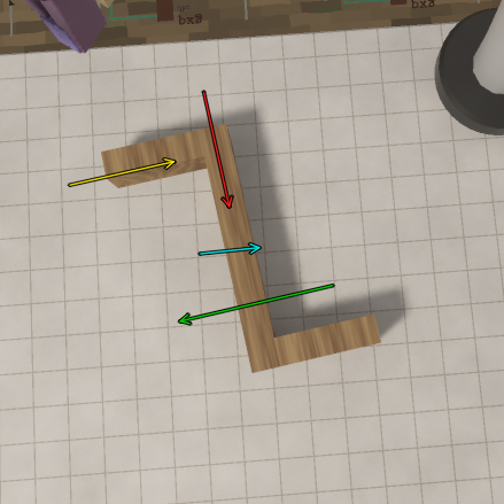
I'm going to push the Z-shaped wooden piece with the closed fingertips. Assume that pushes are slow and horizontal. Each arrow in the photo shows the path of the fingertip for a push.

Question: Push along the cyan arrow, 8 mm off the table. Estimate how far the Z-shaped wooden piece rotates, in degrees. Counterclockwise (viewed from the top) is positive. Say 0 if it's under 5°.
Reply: 0

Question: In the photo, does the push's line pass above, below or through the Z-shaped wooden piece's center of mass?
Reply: Through it

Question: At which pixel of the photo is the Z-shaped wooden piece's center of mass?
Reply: (240, 248)

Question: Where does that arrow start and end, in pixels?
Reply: From (199, 253) to (259, 247)
